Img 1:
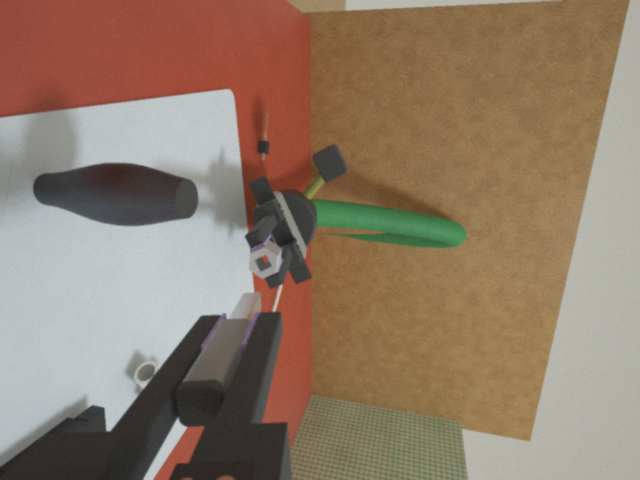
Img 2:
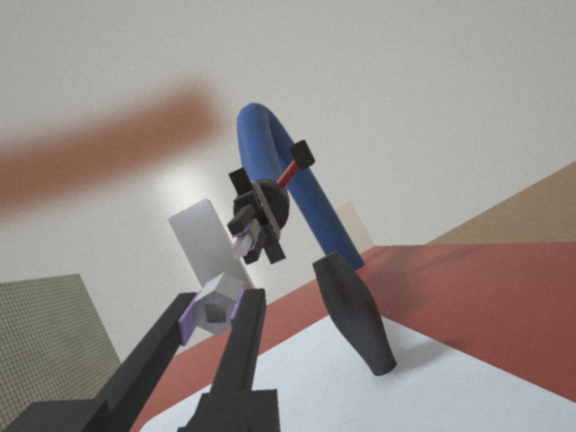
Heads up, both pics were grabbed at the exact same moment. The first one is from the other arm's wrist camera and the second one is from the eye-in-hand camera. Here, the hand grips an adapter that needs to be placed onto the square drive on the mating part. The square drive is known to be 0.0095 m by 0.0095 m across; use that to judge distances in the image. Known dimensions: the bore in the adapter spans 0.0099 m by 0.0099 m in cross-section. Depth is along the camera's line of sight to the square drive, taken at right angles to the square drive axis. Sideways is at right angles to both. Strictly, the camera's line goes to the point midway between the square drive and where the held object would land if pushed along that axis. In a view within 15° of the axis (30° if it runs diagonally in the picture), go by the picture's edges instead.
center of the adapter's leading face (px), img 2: (226, 292)
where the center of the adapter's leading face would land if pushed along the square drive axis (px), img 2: (244, 255)
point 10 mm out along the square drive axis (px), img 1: (255, 294)
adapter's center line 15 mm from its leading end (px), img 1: (266, 258)
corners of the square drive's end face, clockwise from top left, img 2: (230, 248), (241, 243), (246, 255), (235, 259)
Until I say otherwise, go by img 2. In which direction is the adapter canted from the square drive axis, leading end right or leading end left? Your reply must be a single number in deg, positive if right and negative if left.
0.0
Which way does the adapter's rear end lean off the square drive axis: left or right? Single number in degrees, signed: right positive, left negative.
0.0
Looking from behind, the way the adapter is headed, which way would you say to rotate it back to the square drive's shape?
Counterclockwise.
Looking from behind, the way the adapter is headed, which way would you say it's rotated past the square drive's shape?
Clockwise.
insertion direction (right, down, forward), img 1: [0.00, 0.19, -0.98]
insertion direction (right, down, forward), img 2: [0.01, -0.17, 0.99]
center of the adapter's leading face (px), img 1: (263, 263)
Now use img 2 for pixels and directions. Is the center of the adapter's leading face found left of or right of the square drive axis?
right
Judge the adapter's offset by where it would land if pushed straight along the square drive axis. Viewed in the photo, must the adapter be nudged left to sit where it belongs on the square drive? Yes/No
Yes
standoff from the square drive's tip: 69.5 mm
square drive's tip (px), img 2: (238, 251)
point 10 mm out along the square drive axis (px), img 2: (236, 255)
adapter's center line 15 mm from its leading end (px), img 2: (220, 303)
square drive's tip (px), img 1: (252, 300)
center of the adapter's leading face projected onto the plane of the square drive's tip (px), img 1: (244, 296)
